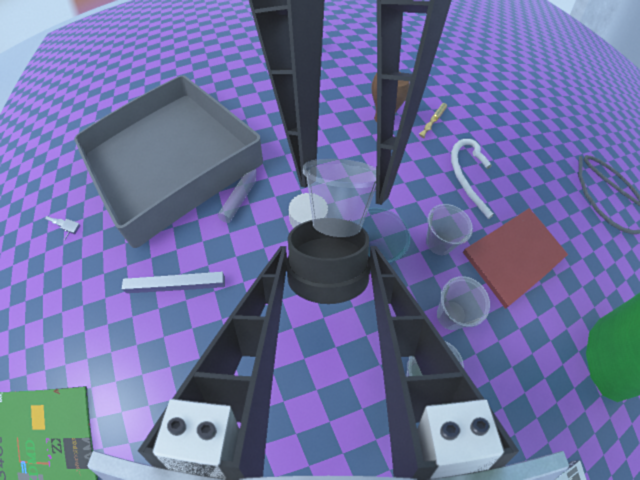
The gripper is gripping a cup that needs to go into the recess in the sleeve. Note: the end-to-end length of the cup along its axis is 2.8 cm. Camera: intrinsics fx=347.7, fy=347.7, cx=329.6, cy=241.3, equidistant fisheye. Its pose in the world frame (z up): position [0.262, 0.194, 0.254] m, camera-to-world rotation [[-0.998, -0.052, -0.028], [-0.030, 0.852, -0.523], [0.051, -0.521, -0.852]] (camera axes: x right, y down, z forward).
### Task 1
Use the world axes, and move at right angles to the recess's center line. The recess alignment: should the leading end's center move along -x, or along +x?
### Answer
+x
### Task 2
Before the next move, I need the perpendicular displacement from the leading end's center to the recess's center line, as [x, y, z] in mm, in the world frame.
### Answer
[4.1, 7.8, 3.7]
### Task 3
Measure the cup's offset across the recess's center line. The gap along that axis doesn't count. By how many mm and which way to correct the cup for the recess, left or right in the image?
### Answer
4.0 mm left
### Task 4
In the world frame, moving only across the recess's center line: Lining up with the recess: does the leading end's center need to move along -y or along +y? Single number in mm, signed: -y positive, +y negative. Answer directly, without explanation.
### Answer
-7.8
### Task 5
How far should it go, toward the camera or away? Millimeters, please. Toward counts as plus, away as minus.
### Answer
+8.7 mm
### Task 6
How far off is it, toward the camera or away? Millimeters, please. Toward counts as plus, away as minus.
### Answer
-8.7 mm
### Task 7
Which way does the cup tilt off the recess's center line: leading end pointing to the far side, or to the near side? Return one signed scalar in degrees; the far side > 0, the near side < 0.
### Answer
-3
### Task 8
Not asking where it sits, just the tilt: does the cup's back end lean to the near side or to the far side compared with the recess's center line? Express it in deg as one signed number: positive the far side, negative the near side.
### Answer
3
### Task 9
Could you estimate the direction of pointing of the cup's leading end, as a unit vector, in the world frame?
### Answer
[0.03, 0.49, -0.87]
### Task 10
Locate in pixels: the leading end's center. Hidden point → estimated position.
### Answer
(337, 225)
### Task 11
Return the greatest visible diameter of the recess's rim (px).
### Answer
75
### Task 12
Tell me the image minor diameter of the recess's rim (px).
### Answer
39
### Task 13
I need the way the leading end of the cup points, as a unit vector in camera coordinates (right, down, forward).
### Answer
[-0.09, 0.87, 0.48]
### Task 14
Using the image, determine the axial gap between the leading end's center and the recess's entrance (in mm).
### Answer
1.3
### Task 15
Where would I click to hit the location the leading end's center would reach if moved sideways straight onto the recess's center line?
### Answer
(328, 234)
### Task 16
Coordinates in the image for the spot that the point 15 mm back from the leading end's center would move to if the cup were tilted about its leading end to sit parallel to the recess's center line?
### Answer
(337, 196)
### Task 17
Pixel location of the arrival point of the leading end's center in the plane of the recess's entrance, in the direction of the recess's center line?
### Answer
(337, 227)
